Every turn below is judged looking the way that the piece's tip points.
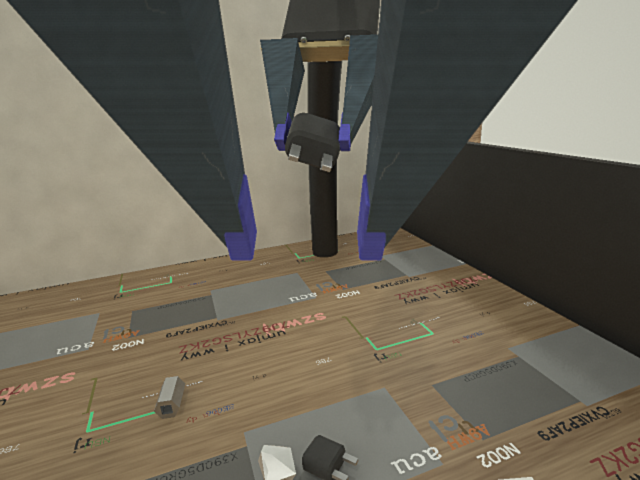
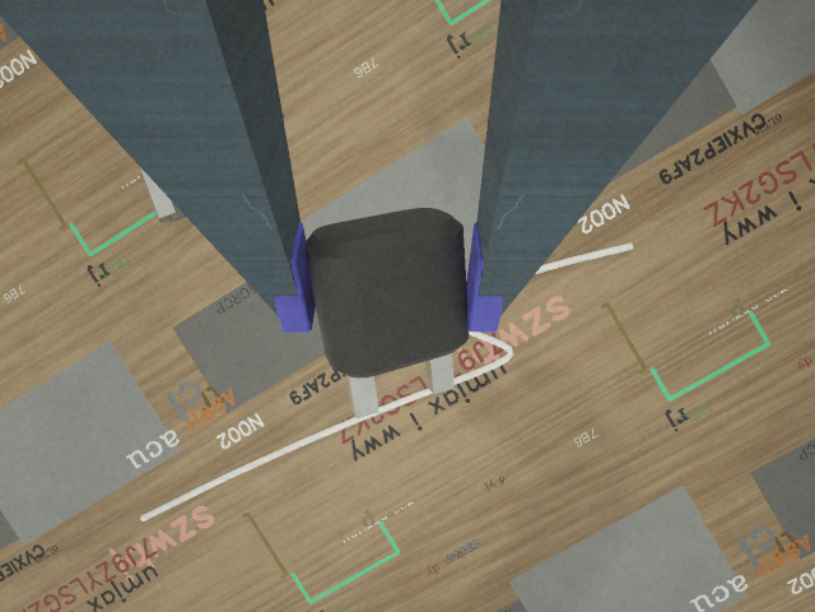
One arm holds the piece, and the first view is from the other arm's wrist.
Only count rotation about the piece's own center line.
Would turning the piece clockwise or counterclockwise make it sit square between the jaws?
clockwise

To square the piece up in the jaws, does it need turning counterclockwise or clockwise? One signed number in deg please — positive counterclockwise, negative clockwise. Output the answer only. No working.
-21.3

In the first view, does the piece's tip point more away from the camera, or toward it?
toward
